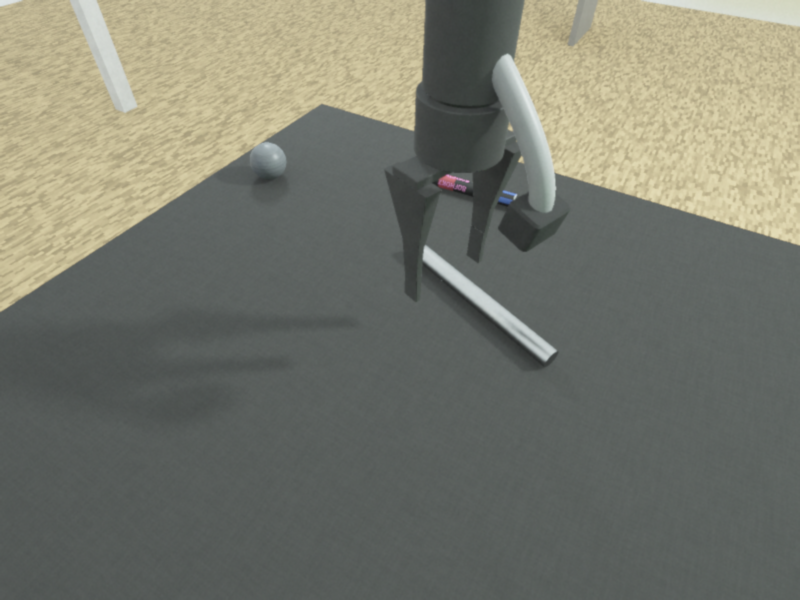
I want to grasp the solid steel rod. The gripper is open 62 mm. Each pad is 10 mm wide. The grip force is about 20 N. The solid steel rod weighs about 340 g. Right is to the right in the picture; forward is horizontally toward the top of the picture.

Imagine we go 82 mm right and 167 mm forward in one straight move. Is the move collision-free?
Yes.
